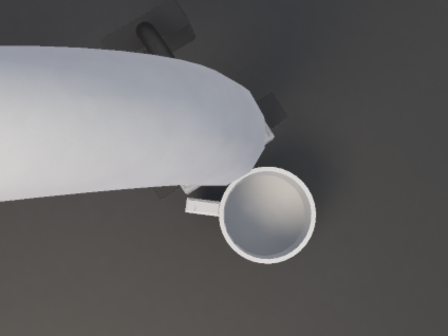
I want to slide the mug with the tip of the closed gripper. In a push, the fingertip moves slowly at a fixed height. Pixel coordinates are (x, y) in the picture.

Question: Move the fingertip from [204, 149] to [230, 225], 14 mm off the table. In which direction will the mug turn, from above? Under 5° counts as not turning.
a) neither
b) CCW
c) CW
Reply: b
